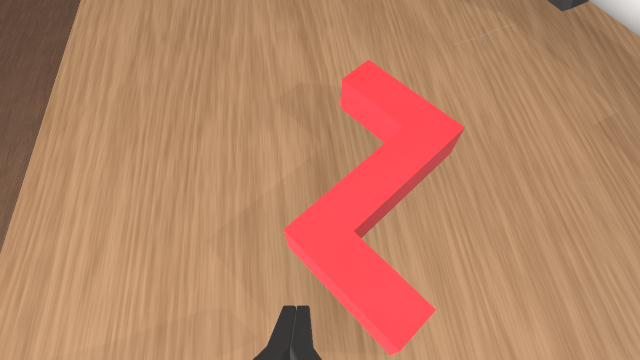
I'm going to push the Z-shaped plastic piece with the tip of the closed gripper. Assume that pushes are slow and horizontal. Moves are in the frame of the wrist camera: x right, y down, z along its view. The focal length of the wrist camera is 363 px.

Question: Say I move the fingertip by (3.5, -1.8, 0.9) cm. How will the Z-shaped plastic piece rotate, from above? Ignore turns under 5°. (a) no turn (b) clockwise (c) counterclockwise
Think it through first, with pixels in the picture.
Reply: The push goes from (296, 322) to (395, 262).
In the picture, it goes mostly right.
The center of mass is at (377, 186). Projected to the push's height, it's at (379, 181).
The push's line passes below the center of mass.
Pushing right, below the center of mass, turns it counterclockwise.
Answer: c

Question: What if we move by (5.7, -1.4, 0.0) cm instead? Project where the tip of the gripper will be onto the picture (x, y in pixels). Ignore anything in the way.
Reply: (465, 280)

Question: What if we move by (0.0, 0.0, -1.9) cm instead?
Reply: (292, 348)

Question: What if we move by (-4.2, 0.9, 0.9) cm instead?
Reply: (182, 339)

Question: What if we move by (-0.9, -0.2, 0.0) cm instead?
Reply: (270, 315)
